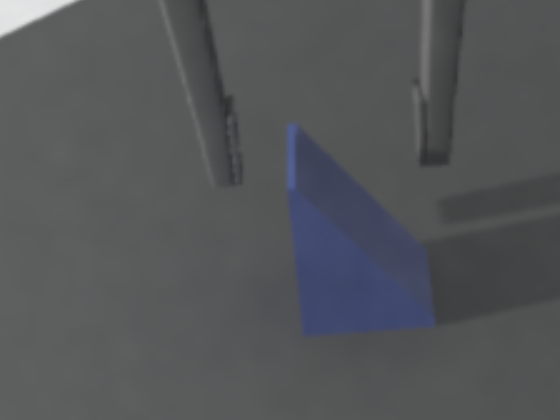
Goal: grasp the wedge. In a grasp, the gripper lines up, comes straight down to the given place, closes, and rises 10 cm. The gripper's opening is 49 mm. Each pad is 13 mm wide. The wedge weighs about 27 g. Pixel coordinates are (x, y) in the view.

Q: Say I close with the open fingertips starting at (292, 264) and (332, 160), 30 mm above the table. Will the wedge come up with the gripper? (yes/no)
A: yes
